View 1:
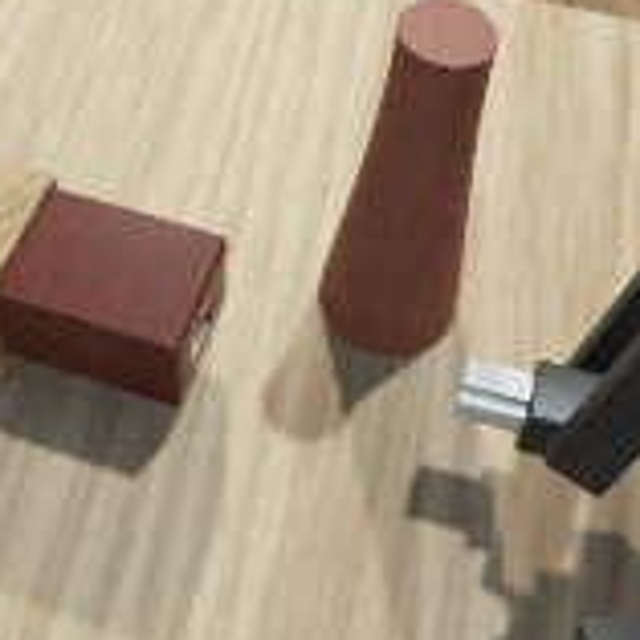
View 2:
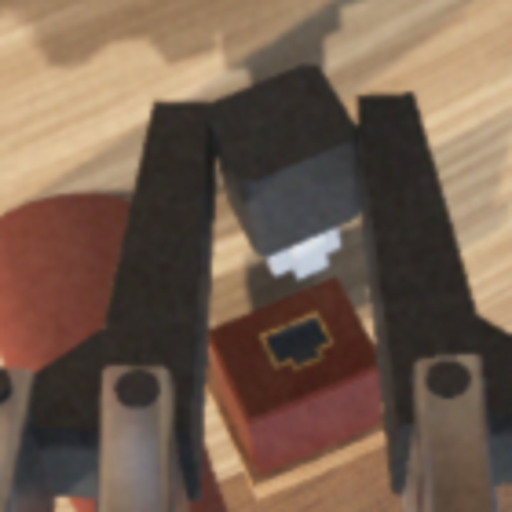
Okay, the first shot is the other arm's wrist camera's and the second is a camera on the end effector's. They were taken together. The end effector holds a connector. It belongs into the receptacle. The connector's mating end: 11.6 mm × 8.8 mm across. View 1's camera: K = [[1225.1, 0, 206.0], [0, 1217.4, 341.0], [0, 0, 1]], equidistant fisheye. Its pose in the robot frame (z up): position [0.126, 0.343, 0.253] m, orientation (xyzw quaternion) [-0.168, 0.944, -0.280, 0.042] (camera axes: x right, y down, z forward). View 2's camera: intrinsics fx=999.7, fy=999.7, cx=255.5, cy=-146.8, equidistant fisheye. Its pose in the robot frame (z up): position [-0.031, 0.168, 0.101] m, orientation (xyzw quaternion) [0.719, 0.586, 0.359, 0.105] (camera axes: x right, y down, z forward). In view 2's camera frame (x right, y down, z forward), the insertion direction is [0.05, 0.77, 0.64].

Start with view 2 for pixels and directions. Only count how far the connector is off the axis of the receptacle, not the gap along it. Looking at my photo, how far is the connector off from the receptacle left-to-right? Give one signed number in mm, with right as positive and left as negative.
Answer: +1.3 mm

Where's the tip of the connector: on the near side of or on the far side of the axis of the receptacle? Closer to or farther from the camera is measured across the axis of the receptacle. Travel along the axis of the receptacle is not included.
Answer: near side

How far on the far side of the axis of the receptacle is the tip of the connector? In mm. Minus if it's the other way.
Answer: -7.3

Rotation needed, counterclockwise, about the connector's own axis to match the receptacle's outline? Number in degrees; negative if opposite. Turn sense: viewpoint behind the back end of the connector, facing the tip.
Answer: 0
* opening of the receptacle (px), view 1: (202, 331)
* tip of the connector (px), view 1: (460, 386)
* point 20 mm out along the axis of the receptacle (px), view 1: (286, 357)
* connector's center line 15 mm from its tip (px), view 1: (526, 404)
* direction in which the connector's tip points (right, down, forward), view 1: [-0.96, -0.26, 0.15]
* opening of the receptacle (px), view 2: (296, 339)
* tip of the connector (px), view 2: (298, 246)
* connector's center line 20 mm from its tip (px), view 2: (290, 186)
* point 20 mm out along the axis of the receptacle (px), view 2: (294, 302)
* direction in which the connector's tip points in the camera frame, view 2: [0.10, 0.75, 0.65]
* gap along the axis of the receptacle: 58.6 mm
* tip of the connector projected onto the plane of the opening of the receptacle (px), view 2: (304, 370)
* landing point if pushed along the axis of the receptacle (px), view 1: (204, 308)
